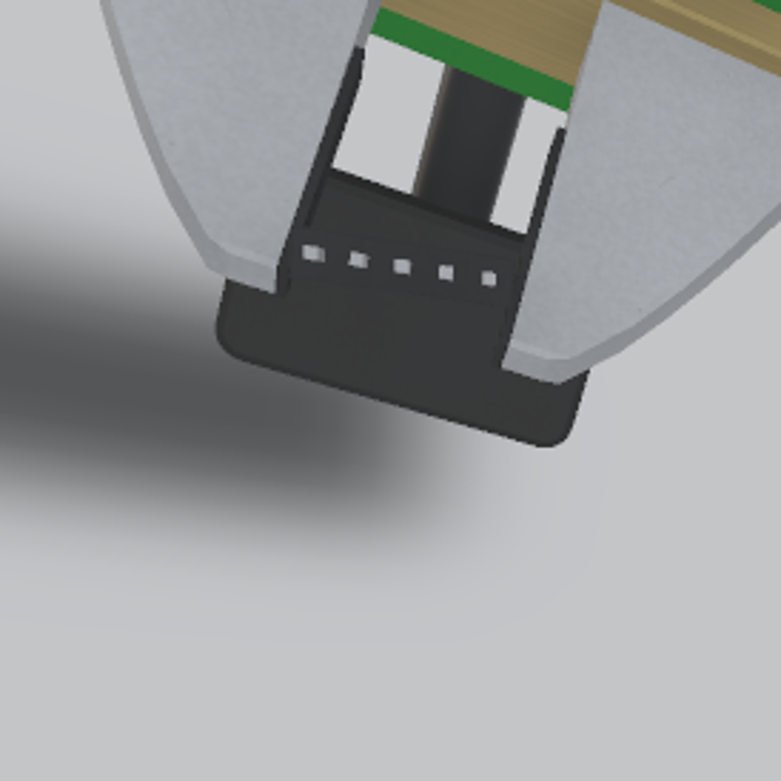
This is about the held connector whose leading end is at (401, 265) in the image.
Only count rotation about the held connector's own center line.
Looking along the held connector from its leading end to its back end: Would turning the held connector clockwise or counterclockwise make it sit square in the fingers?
Clockwise
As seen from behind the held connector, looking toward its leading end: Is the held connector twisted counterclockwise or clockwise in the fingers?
Clockwise
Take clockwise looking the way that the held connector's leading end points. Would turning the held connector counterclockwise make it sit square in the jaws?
Yes
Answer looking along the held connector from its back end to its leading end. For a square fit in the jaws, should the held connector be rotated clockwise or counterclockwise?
Counterclockwise
